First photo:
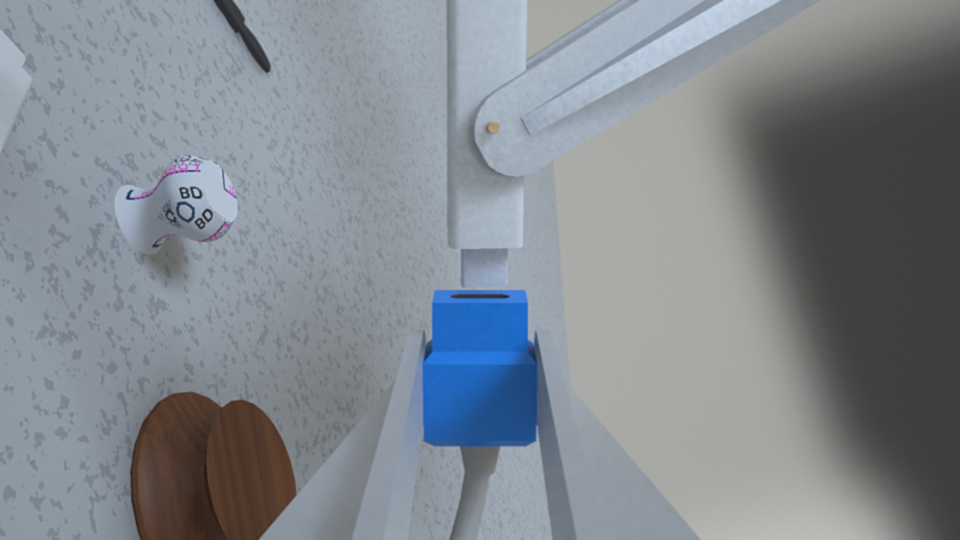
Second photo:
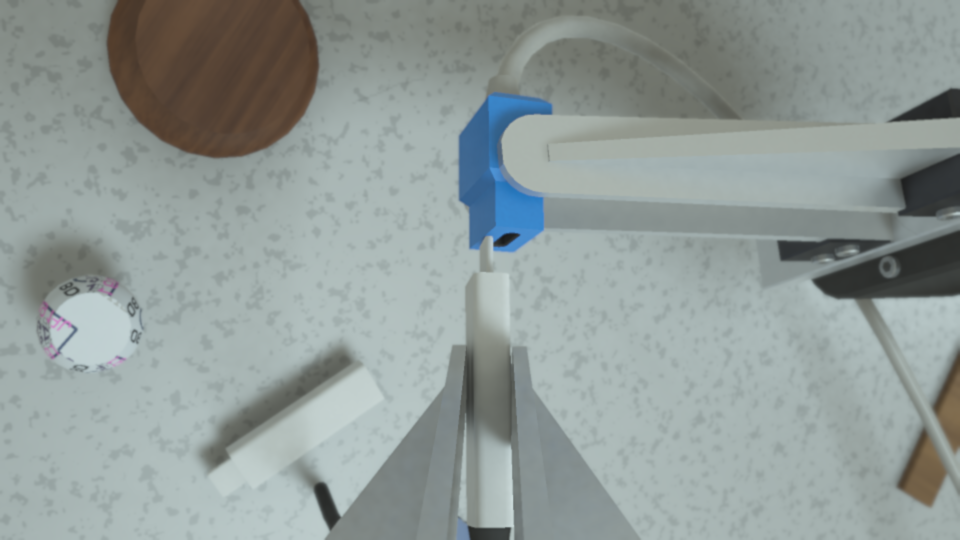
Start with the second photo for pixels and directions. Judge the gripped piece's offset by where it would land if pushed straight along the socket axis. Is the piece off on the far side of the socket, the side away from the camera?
No
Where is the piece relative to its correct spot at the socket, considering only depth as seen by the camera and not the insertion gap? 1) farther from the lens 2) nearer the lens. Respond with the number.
2
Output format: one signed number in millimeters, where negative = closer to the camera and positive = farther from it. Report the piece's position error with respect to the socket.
-2
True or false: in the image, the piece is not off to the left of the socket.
False
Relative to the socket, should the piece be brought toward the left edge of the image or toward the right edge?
It should be brought toward the right edge.
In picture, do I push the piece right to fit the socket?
Yes
